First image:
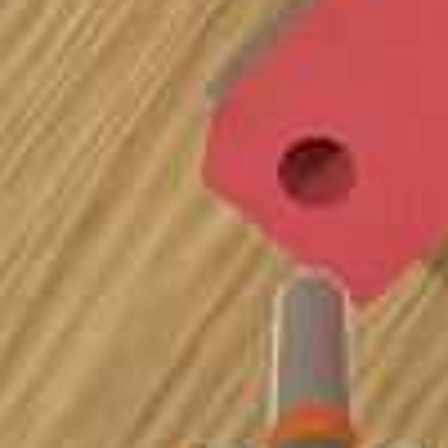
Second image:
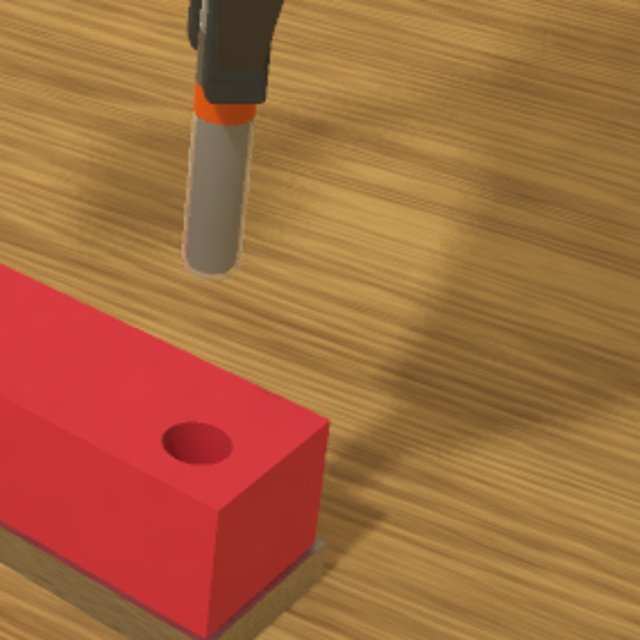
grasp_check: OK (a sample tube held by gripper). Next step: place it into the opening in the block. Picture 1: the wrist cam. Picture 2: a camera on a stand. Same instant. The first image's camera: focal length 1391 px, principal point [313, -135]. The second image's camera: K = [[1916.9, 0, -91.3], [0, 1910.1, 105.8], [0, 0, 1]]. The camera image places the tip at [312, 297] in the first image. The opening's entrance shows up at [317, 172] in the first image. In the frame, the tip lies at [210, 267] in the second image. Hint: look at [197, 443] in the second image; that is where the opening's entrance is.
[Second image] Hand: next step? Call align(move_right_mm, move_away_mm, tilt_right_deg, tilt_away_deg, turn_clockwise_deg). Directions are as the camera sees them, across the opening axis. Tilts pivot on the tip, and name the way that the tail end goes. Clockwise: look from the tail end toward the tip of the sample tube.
align(0.4, 0.7, 0, 0, 0)
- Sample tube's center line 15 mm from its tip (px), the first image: [312, 377]
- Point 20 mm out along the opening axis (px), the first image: [317, 249]
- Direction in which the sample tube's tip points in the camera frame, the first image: [0.00, -0.25, 0.97]
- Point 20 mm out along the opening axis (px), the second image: [207, 331]
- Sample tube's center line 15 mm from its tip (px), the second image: [218, 174]
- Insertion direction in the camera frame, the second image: [-0.01, 0.89, 0.45]
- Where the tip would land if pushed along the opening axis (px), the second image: [194, 445]
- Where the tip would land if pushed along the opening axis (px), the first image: [312, 169]

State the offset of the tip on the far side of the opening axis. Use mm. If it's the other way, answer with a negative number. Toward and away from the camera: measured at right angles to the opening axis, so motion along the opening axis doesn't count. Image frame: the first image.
-0.5

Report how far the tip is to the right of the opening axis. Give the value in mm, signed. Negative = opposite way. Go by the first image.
-0.6
